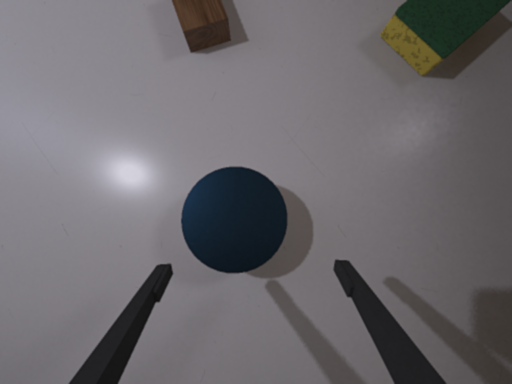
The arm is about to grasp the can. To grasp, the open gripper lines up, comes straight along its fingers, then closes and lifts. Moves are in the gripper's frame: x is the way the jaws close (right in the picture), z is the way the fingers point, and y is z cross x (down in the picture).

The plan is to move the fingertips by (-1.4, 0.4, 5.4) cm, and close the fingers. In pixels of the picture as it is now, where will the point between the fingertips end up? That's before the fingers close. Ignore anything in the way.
(235, 224)

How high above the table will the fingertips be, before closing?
3.0 cm

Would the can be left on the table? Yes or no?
No

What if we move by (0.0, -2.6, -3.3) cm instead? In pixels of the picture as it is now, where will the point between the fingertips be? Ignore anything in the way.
(253, 275)

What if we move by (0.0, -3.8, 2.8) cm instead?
(252, 186)

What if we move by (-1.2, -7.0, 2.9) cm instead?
(230, 132)

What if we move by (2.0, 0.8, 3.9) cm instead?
(280, 237)

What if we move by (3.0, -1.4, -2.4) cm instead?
(323, 277)

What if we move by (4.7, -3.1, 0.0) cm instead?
(344, 216)

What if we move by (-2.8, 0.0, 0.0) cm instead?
(204, 267)

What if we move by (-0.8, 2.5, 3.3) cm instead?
(243, 262)
